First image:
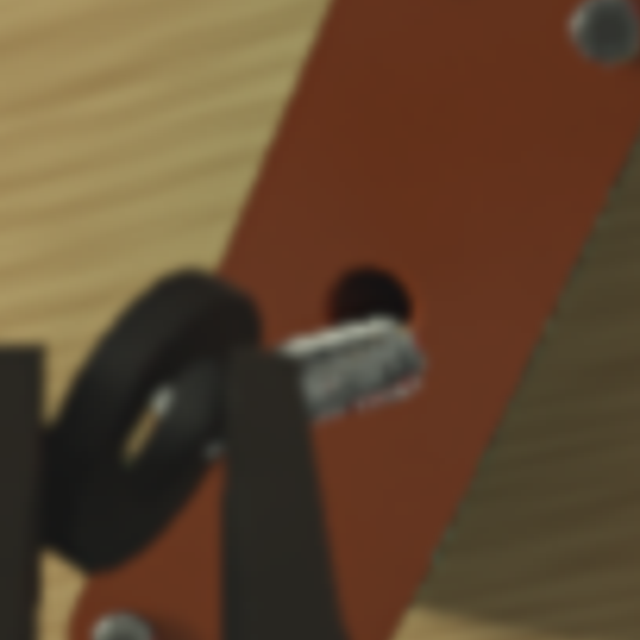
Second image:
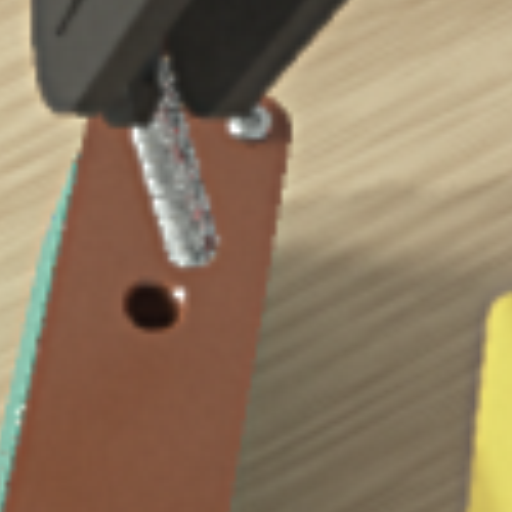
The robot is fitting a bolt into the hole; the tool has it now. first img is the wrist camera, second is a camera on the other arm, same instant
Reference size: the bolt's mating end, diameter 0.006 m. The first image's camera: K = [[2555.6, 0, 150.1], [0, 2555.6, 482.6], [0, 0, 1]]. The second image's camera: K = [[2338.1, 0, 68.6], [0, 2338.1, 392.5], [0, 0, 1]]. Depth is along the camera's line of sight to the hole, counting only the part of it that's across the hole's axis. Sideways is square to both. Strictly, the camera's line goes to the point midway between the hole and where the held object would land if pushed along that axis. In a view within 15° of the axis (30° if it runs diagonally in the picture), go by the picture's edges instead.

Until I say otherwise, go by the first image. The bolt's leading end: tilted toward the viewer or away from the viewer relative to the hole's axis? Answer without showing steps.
away
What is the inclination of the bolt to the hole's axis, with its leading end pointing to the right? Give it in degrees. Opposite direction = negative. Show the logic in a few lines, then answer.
Leading end at [388, 360]
30 mm back along its center line: [216, 405]
If it were straight, that would be at [335, 491]
The difference has a component of 143.5 px to the left
At about 15.45 px/mm, that's 143.5 / 15.45 = 9.3 mm
Its rear end leans asin(9.3 / 30) = 18° that way, so its leading end points to the right
=> 18
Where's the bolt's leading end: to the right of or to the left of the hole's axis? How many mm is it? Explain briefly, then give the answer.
Leading end at [388, 360], hole at [371, 309]
Gap along the axis ≈ 13.6 mm
Pushed straight in, it lands at [407, 312]
Its miss has a component of 34.4 px to the right
Scale that way ≈ 12.47 px/mm
Offset = 34.4 / 12.47 = 2.8 mm
=> right, 2.8 mm
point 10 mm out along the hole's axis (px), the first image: [356, 344]
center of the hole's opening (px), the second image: [154, 305]
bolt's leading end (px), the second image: [193, 248]
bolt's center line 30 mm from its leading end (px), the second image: [148, 89]
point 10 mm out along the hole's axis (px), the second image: [165, 265]
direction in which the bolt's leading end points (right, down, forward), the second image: [0.20, 0.51, 0.83]
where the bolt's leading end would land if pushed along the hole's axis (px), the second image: [177, 302]
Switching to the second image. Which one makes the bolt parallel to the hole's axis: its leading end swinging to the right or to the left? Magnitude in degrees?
left, 18 degrees
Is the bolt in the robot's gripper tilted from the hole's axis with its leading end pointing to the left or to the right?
right
